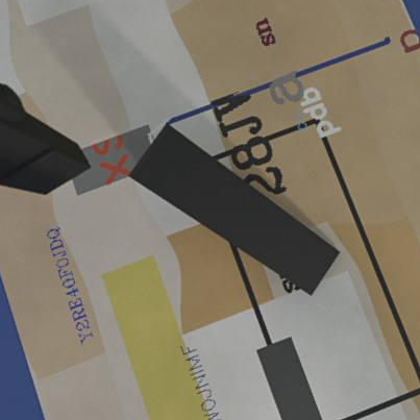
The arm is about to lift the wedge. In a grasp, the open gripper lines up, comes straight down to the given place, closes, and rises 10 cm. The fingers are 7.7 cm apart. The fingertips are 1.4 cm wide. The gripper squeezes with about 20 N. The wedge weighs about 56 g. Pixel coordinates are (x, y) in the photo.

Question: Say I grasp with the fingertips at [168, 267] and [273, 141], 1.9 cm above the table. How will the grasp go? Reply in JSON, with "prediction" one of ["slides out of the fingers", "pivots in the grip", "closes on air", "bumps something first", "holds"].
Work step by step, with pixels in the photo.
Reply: Way in: clear.
The fingers overlap it by 1.7 cm from their tips.
Width at the pads: 2.7 cm
Once gripped, the pads press on it head-on.
Weight: about 56 g
Center of mass: [223, 203], 0.1 cm horizontally from the middle of where it's gripped
The pads can hold that.
Answer: {"prediction": "holds"}
